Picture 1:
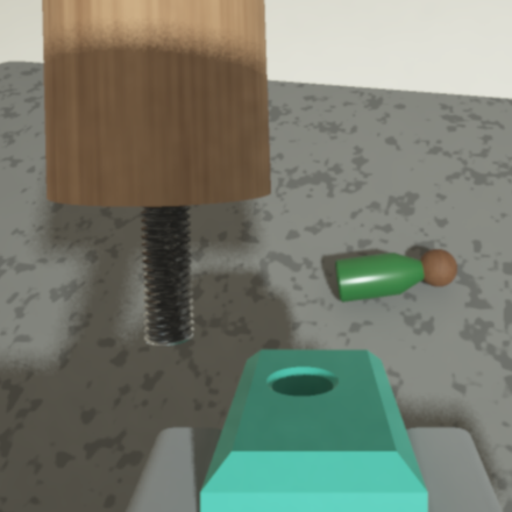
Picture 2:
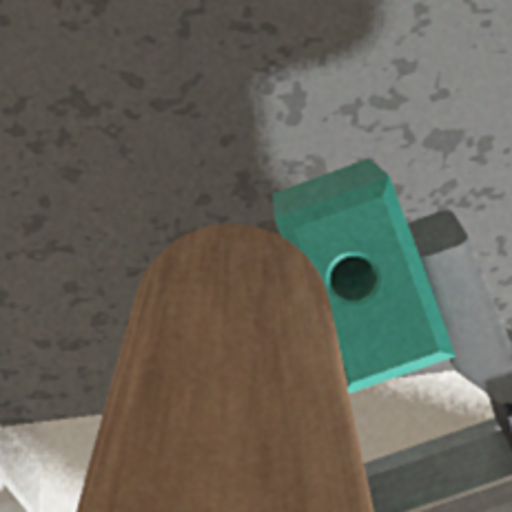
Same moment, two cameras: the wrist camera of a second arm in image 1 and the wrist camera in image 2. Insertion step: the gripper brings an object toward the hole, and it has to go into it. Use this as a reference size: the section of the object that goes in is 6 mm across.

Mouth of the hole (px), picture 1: x=302, y=380
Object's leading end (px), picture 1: x=169, y=337
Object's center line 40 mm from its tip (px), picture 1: x=159, y=2
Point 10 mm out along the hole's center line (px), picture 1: x=302, y=292
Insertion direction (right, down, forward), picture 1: [0.00, 1.00, 0.06]
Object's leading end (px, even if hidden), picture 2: x=233, y=283
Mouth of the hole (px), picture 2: x=353, y=279
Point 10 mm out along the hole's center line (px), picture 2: x=359, y=294
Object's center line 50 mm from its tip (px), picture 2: x=228, y=422
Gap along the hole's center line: 2.9 mm
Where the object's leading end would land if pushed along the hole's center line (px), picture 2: x=233, y=279
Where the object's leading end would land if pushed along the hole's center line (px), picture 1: x=169, y=360
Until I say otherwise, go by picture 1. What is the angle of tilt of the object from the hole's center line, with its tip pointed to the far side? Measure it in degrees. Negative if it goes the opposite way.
3
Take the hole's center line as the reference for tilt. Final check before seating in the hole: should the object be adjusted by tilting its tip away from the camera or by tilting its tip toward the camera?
It should be adjusted by tilting its tip 3° toward the camera.
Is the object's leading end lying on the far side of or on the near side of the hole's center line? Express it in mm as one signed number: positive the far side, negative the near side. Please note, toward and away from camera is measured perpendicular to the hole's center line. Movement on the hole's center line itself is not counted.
8.7
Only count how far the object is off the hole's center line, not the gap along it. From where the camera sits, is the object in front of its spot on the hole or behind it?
behind
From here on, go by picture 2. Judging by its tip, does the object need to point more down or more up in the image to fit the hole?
down
